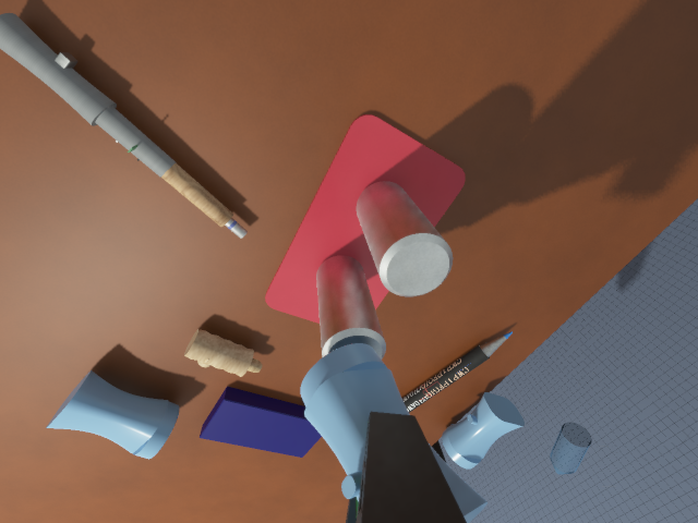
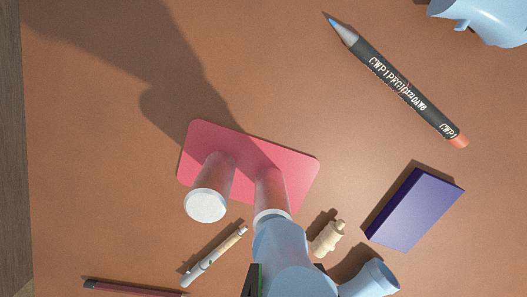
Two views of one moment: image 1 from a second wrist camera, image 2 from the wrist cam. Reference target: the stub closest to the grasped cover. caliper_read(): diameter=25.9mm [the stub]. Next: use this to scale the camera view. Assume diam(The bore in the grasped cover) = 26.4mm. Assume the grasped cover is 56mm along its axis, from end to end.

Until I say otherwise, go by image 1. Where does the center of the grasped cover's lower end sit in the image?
[339, 374]
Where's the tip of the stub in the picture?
[355, 355]
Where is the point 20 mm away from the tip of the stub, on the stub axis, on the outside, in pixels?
[363, 400]
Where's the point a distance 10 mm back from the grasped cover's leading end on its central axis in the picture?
[352, 395]
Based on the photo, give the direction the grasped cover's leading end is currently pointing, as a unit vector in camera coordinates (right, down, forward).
[-0.47, -0.53, 0.70]
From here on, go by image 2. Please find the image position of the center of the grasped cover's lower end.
[278, 243]
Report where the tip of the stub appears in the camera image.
[273, 227]
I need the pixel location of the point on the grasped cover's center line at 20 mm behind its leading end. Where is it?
[282, 261]
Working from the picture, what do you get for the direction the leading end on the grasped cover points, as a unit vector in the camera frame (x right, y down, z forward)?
[-0.04, -0.02, 1.00]
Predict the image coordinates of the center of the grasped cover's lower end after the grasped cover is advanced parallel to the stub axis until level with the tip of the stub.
[277, 235]
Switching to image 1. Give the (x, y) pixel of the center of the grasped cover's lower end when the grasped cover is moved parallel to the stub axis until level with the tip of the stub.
[338, 361]
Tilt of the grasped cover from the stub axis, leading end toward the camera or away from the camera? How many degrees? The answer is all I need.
7.4° toward
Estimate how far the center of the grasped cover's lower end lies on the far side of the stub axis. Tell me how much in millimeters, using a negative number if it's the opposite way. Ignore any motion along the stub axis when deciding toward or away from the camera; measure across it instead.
1.4
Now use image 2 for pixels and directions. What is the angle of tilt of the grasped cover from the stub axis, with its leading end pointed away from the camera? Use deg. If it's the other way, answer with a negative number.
21.3
